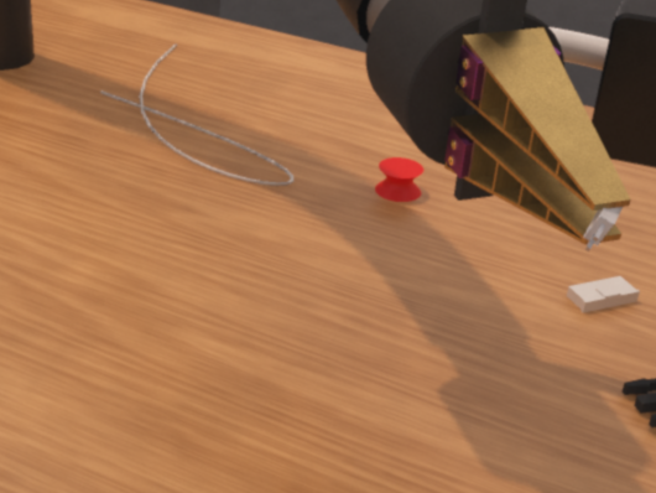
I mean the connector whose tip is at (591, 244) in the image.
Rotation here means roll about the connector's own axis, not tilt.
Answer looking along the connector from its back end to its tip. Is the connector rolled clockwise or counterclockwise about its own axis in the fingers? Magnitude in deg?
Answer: counterclockwise, 20°
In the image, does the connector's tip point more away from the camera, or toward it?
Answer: toward
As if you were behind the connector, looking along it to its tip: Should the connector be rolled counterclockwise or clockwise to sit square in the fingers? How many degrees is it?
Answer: clockwise, 20°
